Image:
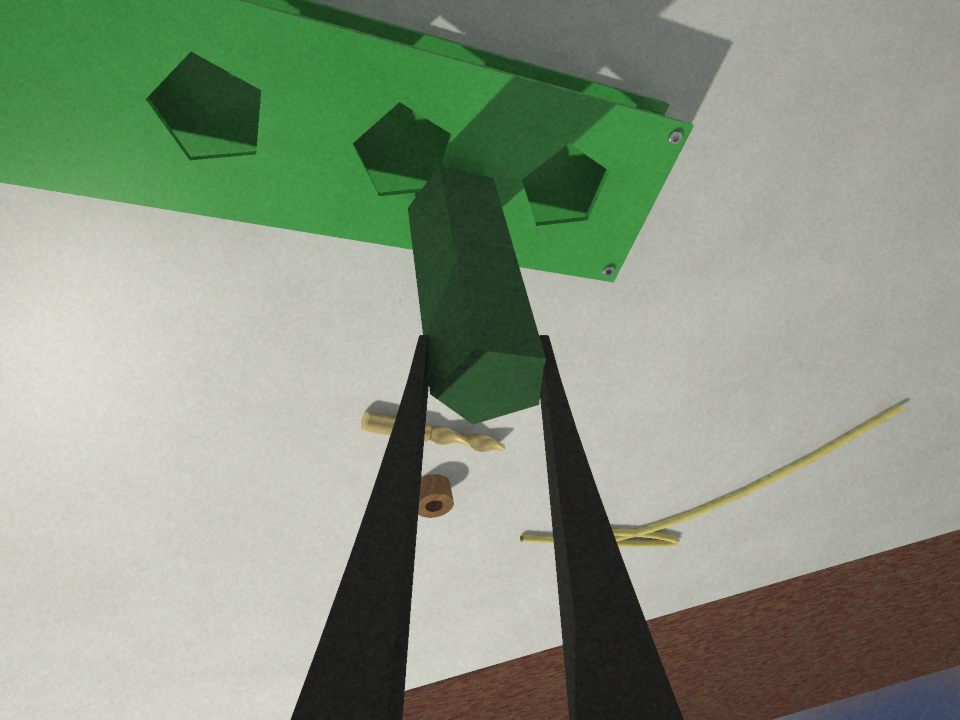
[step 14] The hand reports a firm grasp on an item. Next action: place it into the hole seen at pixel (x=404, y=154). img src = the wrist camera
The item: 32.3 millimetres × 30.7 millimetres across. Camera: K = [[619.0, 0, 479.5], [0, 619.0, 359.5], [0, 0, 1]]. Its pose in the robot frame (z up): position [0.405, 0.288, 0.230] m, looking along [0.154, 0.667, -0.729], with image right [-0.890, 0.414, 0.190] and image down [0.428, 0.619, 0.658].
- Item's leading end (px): [454, 204]
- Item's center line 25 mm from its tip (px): [463, 248]
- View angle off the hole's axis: 23.9°
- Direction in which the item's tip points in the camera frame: [-0.15, -0.74, 0.65]
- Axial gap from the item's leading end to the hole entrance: 4 mm
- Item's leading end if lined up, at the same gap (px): [405, 160]
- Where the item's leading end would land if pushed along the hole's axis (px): [452, 199]

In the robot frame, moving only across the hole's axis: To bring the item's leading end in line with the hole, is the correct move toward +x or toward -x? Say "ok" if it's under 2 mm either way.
+x

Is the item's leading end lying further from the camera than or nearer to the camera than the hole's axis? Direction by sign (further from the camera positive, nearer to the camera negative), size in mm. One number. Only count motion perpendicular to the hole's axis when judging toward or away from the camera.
21

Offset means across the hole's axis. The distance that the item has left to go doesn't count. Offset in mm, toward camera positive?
-21 mm

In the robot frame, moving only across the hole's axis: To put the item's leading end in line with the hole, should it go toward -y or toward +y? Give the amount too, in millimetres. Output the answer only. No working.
23 mm -y

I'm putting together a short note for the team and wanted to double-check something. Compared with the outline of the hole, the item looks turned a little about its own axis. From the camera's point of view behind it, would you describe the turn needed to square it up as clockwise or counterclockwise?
Clockwise

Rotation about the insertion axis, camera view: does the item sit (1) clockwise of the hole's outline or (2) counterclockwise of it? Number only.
2

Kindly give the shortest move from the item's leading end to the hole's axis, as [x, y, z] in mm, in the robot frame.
[7.1, -23.4, 0.0]

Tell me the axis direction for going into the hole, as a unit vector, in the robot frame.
[0.00, 0.00, -1.00]

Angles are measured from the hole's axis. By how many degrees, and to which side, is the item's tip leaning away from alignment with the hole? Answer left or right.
3.9 degrees, right

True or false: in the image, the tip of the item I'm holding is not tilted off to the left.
True

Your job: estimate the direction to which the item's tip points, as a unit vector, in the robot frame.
[-0.09, -0.09, -0.99]

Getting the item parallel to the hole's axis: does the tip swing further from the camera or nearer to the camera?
Further

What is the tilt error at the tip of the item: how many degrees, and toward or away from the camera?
5.9° toward the camera
